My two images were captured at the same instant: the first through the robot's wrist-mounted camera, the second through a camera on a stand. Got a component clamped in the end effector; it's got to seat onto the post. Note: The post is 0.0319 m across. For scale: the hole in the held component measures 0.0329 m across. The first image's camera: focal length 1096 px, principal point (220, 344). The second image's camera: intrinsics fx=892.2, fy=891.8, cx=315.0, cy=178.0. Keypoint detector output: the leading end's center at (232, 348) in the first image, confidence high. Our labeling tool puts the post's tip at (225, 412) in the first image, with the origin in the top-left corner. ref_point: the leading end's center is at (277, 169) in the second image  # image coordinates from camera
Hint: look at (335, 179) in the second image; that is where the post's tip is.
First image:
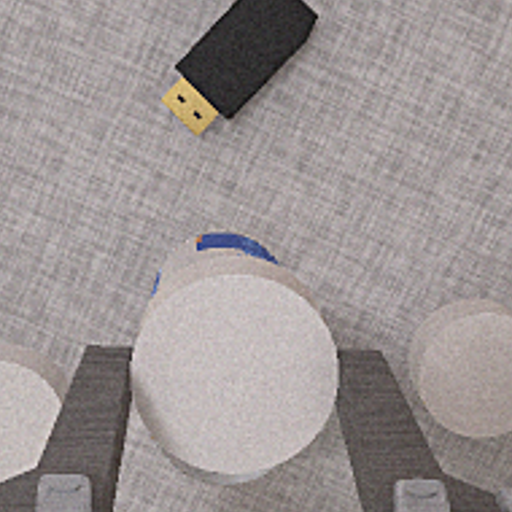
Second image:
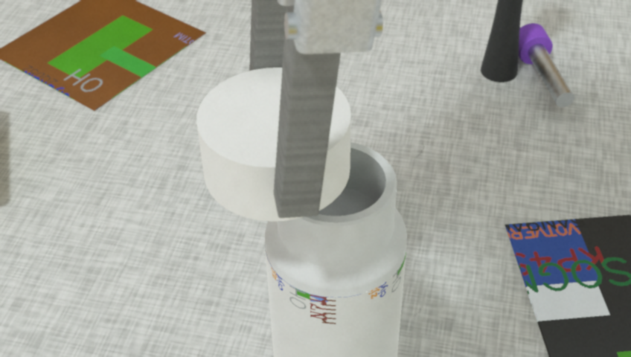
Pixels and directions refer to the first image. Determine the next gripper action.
Move the component 2.1 mm to the left and 14.9 mm away from the viewer. Then push it straight on.
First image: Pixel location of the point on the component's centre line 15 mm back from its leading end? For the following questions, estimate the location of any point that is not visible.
(234, 371)
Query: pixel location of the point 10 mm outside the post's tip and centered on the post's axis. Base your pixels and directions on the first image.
(226, 429)
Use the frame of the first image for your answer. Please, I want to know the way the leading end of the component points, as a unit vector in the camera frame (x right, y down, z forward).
[-0.01, -0.27, 0.96]
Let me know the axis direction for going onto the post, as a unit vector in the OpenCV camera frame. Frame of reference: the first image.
[-0.01, -0.27, 0.96]
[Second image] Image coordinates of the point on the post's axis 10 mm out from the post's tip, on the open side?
(335, 151)
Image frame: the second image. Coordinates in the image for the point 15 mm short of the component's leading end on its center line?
(274, 124)
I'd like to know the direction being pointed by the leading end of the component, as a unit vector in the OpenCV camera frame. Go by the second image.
[0.01, 0.72, 0.70]
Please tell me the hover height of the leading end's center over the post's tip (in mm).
5.6 mm
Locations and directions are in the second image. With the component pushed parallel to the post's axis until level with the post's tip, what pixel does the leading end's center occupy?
(278, 184)
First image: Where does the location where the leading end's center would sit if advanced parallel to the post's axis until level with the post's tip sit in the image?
(232, 341)
